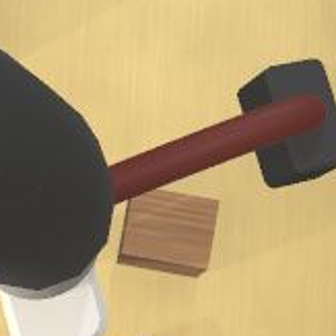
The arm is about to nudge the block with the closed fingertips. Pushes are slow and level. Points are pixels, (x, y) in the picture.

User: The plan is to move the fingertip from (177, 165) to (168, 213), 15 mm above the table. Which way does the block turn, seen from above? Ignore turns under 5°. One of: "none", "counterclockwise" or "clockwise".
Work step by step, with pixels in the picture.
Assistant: In the picture, it goes mostly down.
The center of mass is at (166, 233).
The push's line passes through the center of mass.
Pushing down, through the center of mass, slides it with almost no turn.
Answer: none
